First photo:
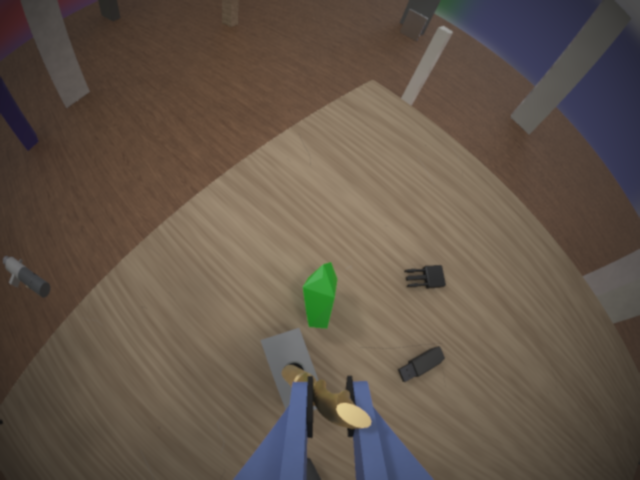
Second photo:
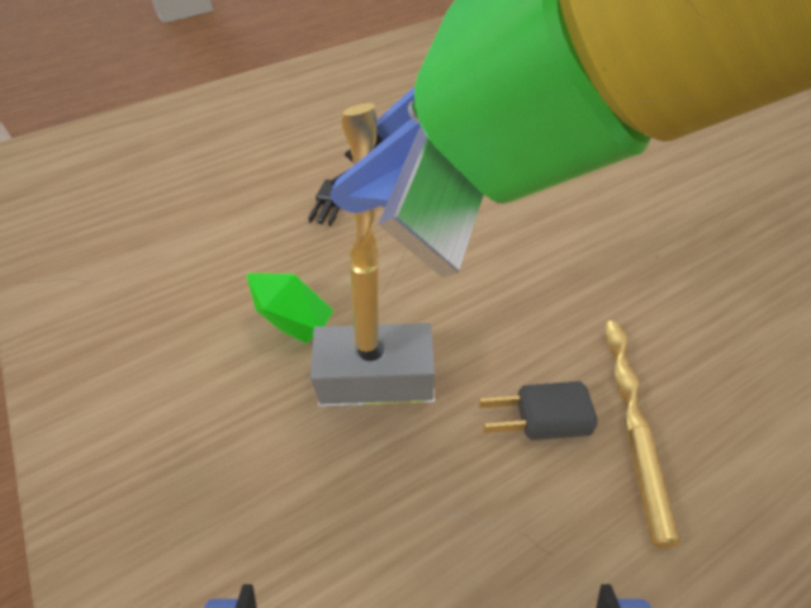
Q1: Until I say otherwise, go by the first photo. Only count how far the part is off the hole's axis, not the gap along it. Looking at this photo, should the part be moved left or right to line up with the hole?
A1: It should be moved right.
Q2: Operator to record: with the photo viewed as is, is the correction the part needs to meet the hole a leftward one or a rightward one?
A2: Rightward
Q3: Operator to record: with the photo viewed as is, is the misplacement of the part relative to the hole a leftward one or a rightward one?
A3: Leftward
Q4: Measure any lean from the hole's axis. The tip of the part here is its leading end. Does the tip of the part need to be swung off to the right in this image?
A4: Yes.
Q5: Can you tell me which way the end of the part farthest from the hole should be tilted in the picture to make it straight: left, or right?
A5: Left
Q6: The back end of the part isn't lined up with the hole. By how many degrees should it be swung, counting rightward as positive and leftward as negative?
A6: -8°
